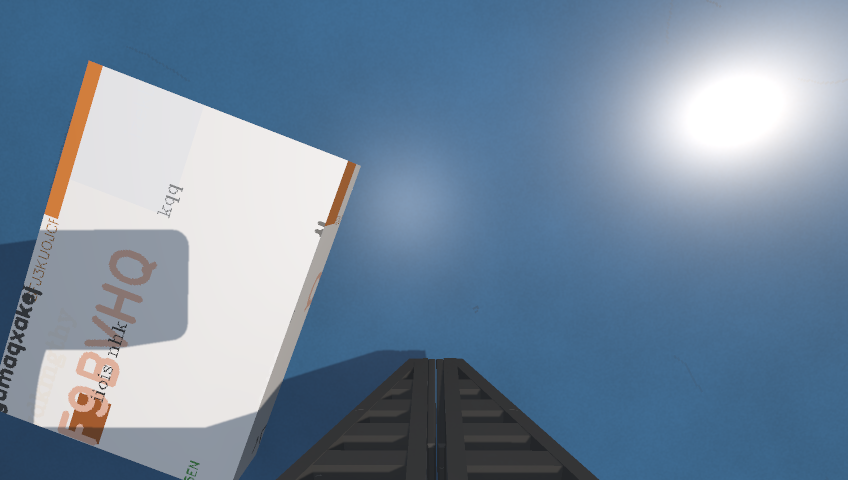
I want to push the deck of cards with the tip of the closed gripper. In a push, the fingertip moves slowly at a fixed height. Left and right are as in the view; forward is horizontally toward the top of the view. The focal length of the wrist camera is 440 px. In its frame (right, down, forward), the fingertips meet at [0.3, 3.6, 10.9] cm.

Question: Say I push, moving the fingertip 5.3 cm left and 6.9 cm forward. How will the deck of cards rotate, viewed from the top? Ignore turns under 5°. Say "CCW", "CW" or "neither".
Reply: CCW

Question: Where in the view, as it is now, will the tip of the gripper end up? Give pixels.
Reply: [210, 98]

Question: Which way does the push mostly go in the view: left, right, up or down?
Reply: up

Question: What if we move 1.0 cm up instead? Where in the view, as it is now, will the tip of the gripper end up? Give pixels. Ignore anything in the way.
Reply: [436, 403]

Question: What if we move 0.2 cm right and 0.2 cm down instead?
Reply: [445, 381]
